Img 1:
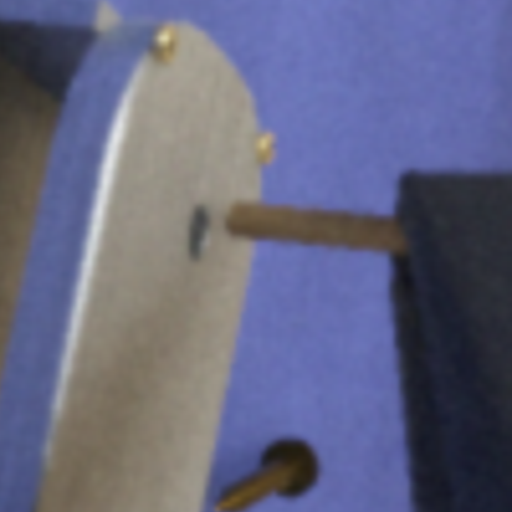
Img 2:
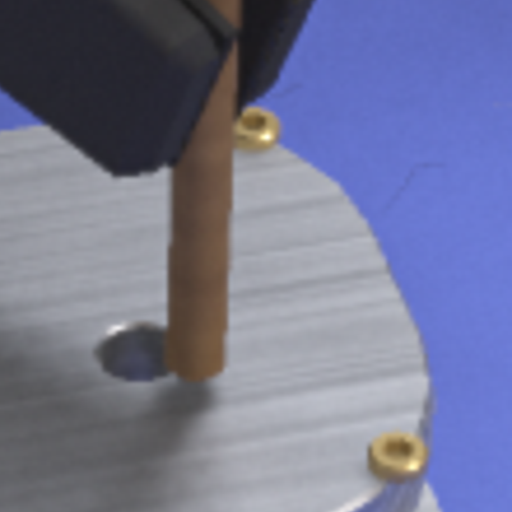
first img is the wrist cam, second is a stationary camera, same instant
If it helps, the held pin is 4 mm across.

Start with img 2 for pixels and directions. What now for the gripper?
Shift the held pin 4 mm to the left and 4 mm away from the viewer. Then guide it straight in.

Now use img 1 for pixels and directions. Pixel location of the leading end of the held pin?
x=230, y=218

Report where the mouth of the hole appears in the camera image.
x=199, y=232

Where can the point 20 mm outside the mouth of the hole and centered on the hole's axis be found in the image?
x=381, y=257

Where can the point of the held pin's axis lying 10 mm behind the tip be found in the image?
x=318, y=227

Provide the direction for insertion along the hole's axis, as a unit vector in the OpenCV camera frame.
[-0.89, -0.13, 0.43]

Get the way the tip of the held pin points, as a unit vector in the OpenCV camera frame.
[-0.90, -0.09, 0.43]

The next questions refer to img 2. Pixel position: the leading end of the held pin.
x=195, y=367

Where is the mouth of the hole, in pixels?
x=140, y=351

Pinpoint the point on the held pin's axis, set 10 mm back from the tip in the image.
x=199, y=249

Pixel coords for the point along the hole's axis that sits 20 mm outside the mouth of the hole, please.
x=136, y=116

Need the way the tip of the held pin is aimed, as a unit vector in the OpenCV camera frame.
[-0.05, 0.81, 0.58]

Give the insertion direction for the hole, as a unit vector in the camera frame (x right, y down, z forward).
[-0.02, 0.80, 0.60]

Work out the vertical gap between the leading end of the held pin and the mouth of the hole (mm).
2

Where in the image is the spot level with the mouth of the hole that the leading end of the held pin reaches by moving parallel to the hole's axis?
x=195, y=386

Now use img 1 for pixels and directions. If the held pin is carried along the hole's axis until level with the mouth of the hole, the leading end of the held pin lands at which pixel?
x=216, y=216
